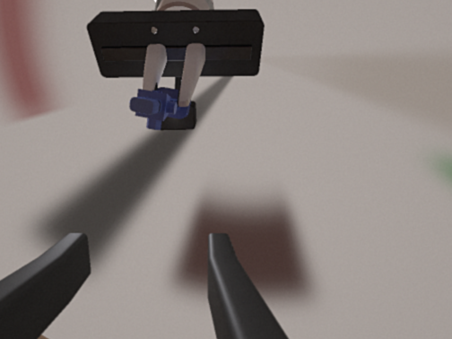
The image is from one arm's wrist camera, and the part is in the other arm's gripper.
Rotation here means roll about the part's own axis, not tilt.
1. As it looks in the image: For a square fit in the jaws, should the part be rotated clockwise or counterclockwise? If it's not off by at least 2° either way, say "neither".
Counterclockwise
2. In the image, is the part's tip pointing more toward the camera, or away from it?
Toward
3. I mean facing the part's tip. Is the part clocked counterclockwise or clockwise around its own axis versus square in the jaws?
Clockwise
